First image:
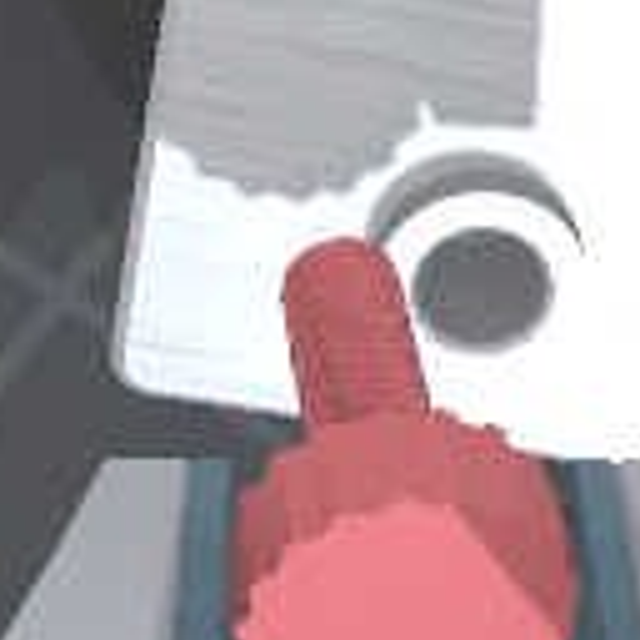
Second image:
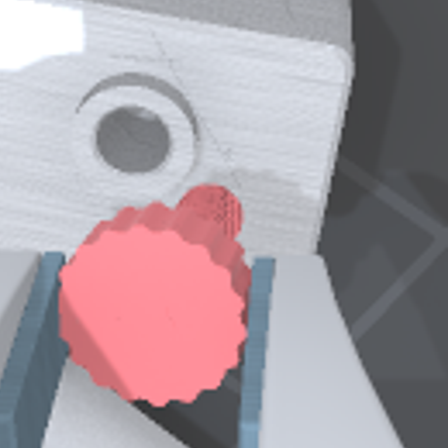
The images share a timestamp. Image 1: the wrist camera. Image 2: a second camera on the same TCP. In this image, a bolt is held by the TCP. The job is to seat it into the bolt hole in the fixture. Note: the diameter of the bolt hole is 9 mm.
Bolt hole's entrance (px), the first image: (481, 292)
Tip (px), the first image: (339, 283)
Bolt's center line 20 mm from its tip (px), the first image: (382, 490)
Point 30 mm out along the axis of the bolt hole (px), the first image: (514, 534)
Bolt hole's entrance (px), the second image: (132, 143)
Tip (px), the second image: (211, 214)
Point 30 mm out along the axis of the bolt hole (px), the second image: (97, 269)
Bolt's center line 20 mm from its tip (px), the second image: (173, 276)
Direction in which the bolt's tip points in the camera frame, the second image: [0.12, -0.09, 0.99]
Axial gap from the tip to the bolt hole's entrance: 8 mm
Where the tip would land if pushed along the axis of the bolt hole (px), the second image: (215, 180)
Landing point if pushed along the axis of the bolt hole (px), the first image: (338, 227)
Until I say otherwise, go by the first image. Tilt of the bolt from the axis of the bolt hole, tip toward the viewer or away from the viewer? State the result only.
Toward
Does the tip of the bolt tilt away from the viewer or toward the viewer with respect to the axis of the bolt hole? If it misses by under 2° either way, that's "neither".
Toward
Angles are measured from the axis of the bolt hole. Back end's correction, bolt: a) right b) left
b
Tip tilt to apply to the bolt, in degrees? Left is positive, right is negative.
-6°
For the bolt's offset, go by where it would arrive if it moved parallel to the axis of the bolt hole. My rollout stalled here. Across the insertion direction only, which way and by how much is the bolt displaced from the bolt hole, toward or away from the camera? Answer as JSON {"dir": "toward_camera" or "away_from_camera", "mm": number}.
{"dir": "toward_camera", "mm": 6}
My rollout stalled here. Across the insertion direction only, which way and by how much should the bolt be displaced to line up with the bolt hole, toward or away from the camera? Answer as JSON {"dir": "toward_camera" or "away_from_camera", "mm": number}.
{"dir": "away_from_camera", "mm": 6}
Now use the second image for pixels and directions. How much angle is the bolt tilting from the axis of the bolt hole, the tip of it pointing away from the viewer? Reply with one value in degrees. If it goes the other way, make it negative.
8
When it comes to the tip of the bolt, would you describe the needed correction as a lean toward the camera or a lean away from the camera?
Toward
